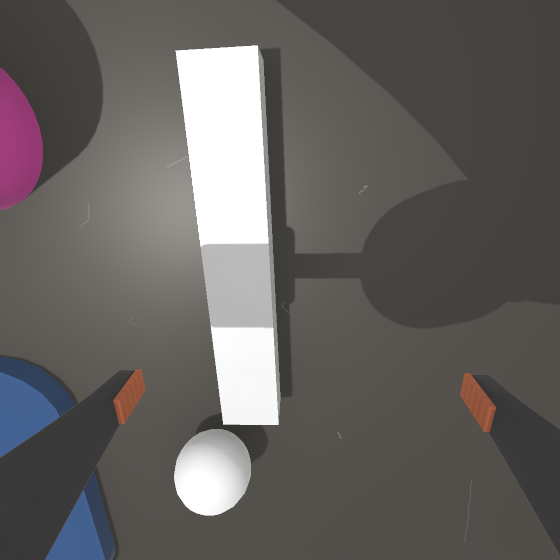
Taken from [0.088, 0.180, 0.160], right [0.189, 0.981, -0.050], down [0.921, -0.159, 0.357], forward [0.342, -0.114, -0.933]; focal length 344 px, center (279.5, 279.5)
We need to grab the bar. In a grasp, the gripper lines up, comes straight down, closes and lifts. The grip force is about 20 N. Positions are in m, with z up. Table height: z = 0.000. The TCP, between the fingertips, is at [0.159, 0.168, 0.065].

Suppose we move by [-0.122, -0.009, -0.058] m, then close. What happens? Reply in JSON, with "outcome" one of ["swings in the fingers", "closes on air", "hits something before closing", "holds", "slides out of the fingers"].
{"outcome": "closes on air"}

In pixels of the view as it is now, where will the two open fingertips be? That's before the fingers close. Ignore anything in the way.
[81, 24] and [362, 12]

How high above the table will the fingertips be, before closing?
0.007 m

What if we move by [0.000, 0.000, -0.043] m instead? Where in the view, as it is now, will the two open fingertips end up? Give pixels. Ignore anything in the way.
[183, 321] and [418, 322]
